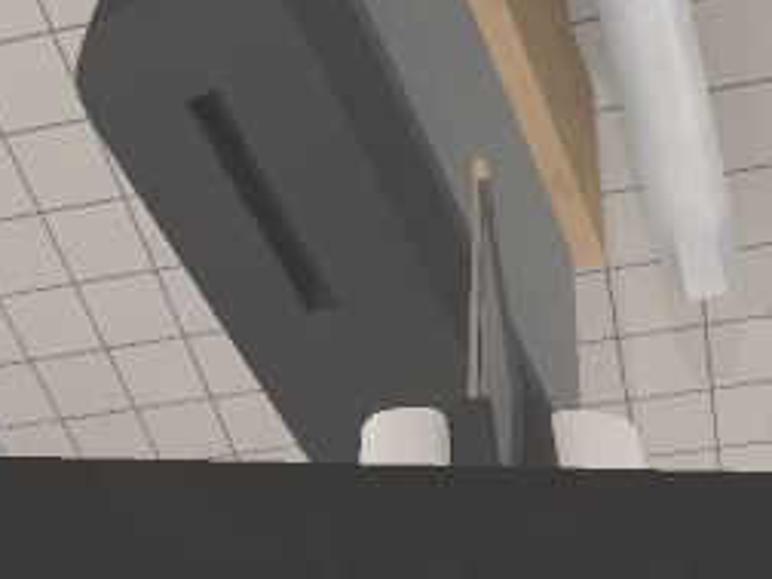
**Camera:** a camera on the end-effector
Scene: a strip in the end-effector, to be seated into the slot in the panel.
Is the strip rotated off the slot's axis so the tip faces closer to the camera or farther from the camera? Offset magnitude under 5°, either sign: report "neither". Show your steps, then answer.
If it were straight, the strip would be seen about 38° from end-on
It's seen about 21° from end-on
Its back end leans 38 - 21 = 17° closer to the camera, so its tip points farther from the camera
Answer: Farther
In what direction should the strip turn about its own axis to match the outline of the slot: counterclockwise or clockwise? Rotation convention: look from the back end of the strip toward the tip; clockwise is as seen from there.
Counterclockwise
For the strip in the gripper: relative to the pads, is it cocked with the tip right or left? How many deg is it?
0°
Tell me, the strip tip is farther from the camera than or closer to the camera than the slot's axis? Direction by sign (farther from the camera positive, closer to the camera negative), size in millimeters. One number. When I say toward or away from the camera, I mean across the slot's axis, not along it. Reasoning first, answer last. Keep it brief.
Tip at (476, 285), slot at (265, 213)
Gap along the axis ≈ 2.6 mm
Pushed straight in, it lands at (477, 261)
Its miss has a component of 27.3 px farther from the camera
Scale that way ≈ 12.65 px/mm
Offset = 27.3 / 12.65 = 2.2 mm
Answer: +2.2
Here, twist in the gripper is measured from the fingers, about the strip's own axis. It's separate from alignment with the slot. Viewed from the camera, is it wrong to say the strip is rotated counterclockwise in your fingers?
No
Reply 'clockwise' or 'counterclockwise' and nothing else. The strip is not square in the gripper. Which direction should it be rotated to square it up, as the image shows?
clockwise
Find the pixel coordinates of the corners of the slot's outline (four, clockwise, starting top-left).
(186, 105), (215, 94), (336, 309), (310, 317)
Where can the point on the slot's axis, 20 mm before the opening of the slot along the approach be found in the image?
(227, 427)
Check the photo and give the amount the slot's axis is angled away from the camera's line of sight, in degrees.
36°
